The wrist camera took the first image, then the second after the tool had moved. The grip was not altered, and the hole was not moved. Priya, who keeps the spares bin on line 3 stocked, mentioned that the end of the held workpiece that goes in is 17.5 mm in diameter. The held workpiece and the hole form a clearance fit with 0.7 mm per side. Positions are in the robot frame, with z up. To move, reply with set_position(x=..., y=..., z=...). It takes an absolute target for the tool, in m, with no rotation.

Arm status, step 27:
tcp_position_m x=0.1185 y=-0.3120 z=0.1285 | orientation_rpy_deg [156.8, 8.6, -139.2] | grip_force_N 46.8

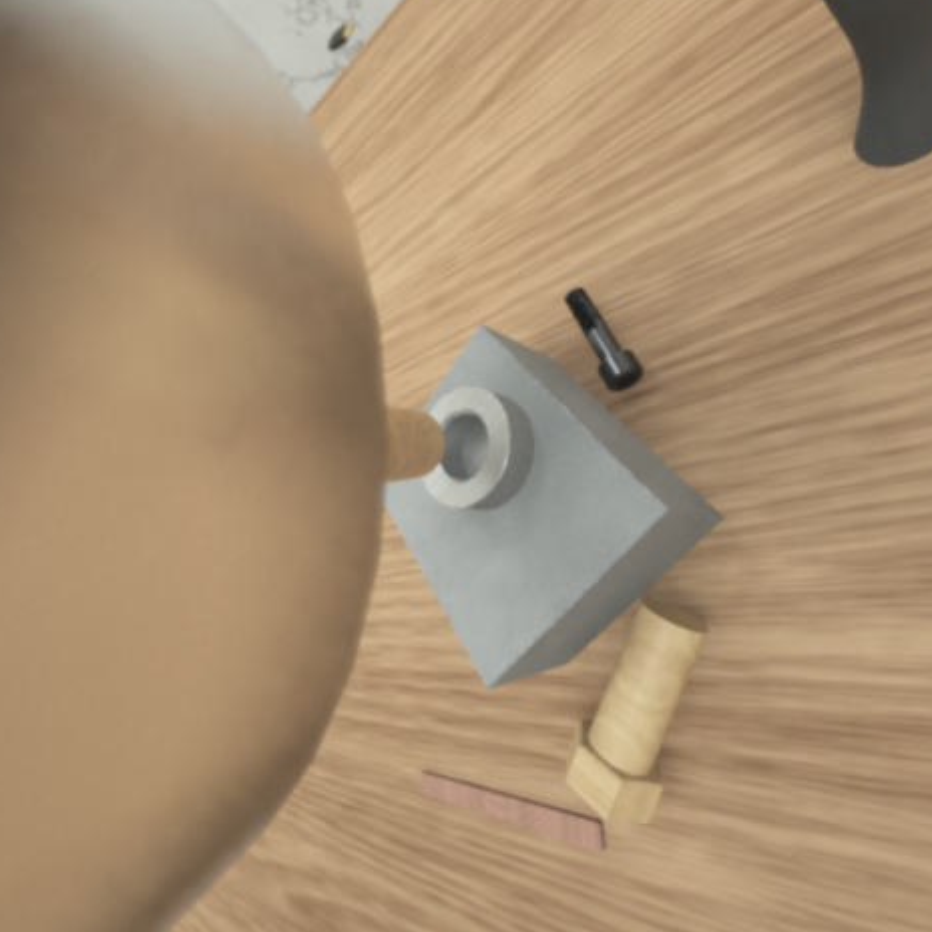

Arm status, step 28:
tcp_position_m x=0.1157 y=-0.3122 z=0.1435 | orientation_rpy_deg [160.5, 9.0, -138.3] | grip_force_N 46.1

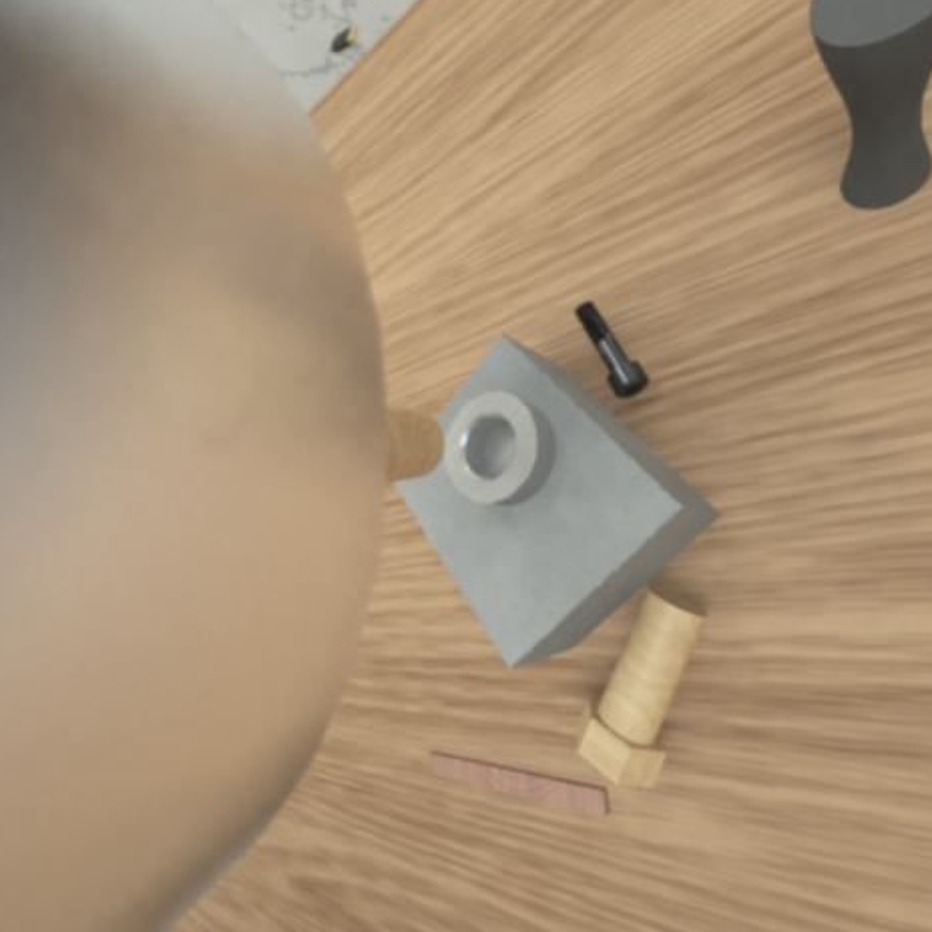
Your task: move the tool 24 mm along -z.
set_position(x=0.1157, y=-0.3122, z=0.1195)
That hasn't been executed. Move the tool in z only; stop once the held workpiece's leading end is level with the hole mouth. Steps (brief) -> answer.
Now at x=0.1157 y=-0.3122 z=0.1435
Move by x=0.0000 y=0.0000 z=-0.0319
x: 0.1157 + 0.0000 = 0.1157
y: -0.3122 + 0.0000 = -0.3122
z: 0.1435 - 0.0319 = 0.1116
Final answer: set_position(x=0.1157, y=-0.3122, z=0.1116)
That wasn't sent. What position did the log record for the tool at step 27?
x=0.1185 y=-0.3120 z=0.1285
